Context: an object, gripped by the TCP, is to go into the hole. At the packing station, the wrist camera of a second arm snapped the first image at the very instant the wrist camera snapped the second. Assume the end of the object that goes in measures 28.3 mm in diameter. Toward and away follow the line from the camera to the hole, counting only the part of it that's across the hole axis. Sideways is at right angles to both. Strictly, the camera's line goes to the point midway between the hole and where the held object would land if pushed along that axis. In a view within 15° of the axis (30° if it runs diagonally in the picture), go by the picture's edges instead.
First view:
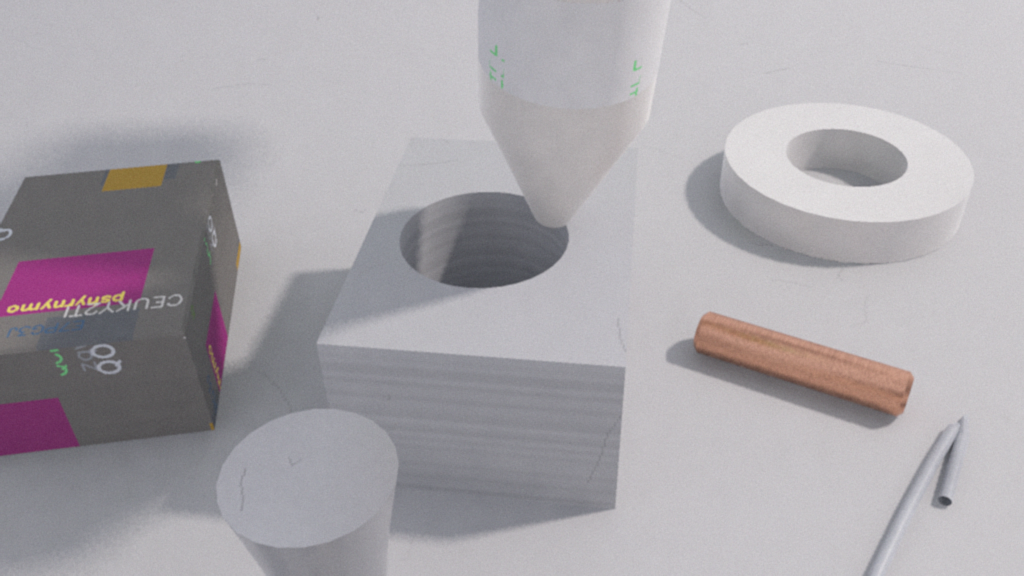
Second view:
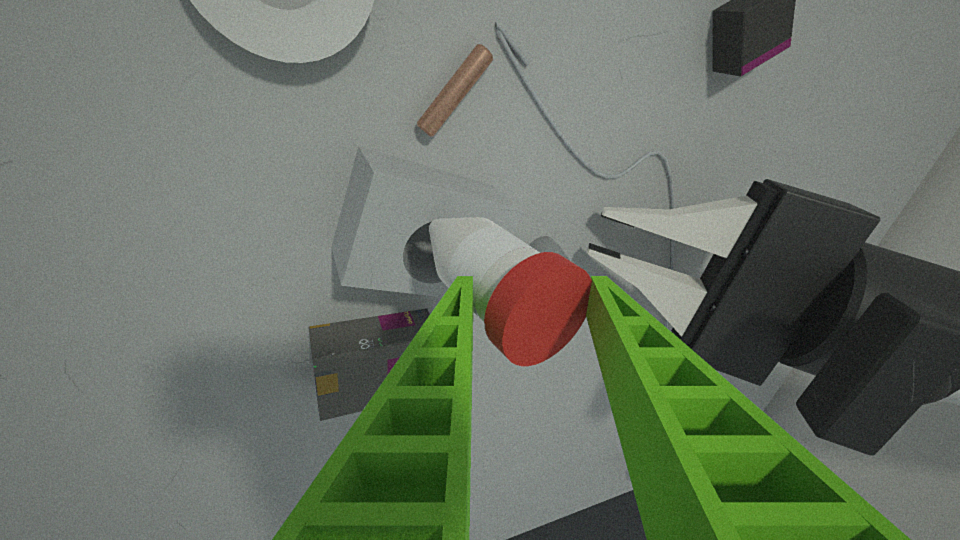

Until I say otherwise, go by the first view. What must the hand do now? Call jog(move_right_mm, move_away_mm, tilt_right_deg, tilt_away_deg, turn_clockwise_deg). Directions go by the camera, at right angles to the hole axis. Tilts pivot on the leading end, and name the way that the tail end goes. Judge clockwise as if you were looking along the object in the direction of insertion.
jog(-12.7, -4.1, -3, 10, 0)
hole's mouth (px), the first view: (484, 236)
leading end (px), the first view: (553, 214)
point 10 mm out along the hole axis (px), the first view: (481, 189)
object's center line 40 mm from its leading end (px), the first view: (571, 20)
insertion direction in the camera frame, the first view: [0.02, 0.79, 0.61]
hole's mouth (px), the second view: (438, 252)
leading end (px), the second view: (436, 227)
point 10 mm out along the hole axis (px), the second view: (446, 264)
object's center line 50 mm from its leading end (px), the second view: (510, 286)
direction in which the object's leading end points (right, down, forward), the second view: [-0.55, -0.45, 0.70]
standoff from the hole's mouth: 1.8 mm
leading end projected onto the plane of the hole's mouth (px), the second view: (435, 225)
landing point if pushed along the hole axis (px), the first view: (553, 222)
